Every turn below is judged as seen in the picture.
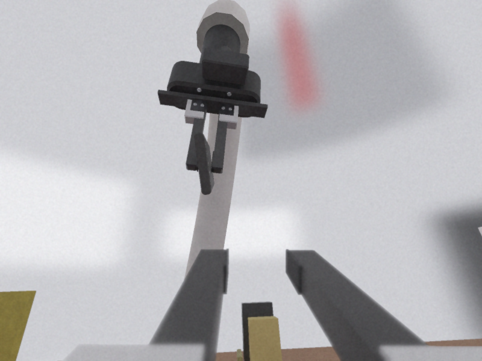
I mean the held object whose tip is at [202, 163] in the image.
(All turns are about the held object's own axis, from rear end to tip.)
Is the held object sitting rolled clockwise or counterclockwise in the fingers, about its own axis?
Counterclockwise
